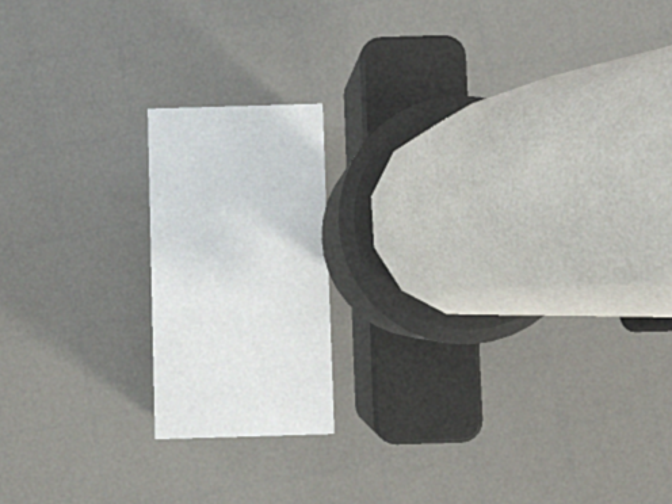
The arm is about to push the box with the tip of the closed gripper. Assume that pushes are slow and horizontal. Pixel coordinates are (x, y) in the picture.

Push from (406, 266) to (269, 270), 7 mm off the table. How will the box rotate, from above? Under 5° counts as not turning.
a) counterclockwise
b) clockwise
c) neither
c

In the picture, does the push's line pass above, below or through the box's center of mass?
Through it

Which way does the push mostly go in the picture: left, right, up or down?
left
